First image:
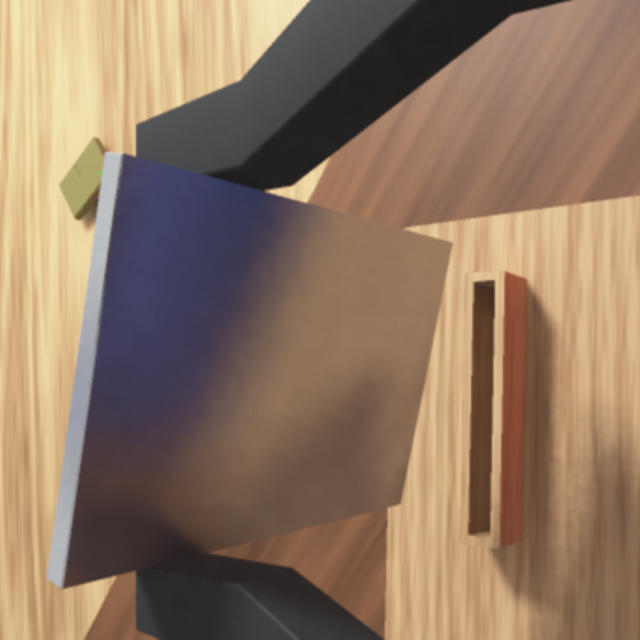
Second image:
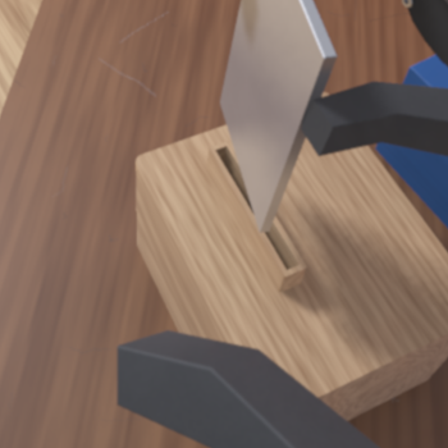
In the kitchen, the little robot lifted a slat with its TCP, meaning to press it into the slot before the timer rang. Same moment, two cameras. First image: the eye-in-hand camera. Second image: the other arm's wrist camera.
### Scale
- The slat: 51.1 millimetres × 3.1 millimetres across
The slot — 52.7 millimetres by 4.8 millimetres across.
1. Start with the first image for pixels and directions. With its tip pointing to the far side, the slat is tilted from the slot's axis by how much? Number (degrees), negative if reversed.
2

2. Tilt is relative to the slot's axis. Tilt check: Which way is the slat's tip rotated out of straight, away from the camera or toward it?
The tip is rotated 2° away from the camera.

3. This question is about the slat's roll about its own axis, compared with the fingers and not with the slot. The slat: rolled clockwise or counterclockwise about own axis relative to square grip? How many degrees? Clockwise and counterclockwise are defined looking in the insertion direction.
clockwise, 12 degrees

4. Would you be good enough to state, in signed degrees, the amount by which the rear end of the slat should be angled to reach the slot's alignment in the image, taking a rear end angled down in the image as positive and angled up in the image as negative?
-3°

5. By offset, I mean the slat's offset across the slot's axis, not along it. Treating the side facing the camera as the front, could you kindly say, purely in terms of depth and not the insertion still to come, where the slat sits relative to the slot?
Behind it

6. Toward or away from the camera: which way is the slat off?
Away from the camera

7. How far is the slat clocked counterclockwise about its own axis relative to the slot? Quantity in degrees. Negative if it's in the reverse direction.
-12

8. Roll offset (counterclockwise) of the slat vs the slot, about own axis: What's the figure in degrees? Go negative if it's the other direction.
-12

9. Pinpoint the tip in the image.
[419, 374]

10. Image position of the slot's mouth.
[481, 408]

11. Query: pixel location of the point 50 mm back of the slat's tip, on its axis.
[258, 375]

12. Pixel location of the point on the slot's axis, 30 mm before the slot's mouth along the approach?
[408, 404]

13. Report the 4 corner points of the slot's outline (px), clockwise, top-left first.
[473, 281], [495, 279], [490, 538], [468, 535]

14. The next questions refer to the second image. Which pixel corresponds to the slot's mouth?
[255, 204]

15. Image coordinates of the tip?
[243, 163]

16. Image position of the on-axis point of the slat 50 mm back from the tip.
[270, 65]

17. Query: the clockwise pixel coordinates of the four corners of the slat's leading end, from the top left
[219, 102], [228, 101], [269, 231], [259, 233]

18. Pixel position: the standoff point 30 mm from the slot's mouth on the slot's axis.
[266, 153]

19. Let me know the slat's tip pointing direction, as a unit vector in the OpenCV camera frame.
[-0.10, 0.56, 0.82]

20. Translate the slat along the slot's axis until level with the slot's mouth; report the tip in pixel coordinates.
[237, 195]

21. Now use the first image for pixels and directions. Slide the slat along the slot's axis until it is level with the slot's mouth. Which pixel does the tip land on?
[464, 379]

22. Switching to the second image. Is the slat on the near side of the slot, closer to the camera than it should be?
No
